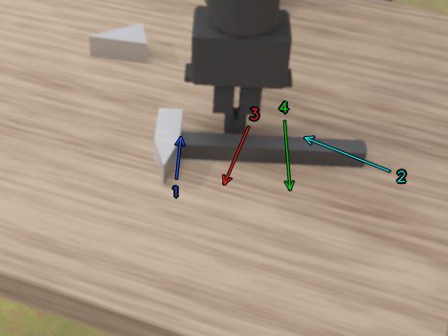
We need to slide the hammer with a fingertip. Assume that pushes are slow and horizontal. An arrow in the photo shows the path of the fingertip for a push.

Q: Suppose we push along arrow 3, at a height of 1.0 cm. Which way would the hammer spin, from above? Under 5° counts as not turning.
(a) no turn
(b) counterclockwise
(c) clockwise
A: c

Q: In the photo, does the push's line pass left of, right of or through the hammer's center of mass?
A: Right of it

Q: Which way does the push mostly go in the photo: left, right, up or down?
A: down

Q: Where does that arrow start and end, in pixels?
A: From (248, 126) to (224, 183)
